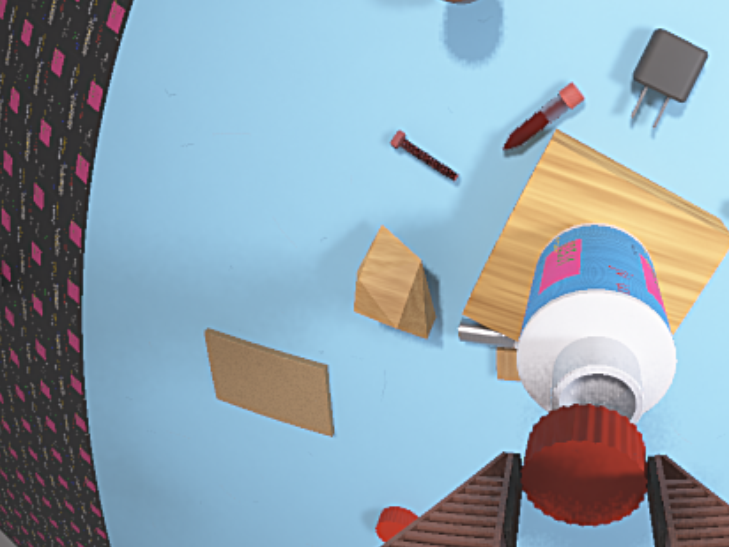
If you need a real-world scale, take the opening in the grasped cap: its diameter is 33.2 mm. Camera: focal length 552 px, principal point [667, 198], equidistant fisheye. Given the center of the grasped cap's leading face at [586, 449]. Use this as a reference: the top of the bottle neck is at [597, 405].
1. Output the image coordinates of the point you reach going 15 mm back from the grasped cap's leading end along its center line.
[584, 481]
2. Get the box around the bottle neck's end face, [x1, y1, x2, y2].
[552, 368, 642, 438]
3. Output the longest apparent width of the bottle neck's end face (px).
91 px
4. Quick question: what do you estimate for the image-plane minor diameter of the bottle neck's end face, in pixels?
70 px
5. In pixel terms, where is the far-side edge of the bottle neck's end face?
[598, 438]
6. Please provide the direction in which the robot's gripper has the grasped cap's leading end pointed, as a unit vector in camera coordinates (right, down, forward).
[-0.07, -0.27, 0.96]
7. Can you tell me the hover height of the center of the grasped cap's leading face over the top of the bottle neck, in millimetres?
19.0 mm
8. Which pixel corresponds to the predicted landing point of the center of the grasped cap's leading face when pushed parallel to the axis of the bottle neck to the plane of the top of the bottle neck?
[586, 413]
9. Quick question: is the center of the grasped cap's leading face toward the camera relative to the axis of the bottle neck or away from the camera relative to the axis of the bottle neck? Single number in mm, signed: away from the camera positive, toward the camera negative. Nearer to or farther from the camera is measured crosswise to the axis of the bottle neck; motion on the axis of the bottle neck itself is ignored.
3.5
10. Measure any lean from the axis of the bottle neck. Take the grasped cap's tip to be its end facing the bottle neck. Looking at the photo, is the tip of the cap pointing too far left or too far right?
It's pointing too far right.
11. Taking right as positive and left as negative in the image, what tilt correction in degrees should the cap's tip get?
-3°
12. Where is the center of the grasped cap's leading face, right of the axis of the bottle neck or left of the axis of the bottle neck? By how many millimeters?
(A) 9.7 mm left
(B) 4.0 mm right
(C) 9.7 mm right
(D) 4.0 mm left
D
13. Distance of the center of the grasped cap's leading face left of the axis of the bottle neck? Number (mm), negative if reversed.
4.0
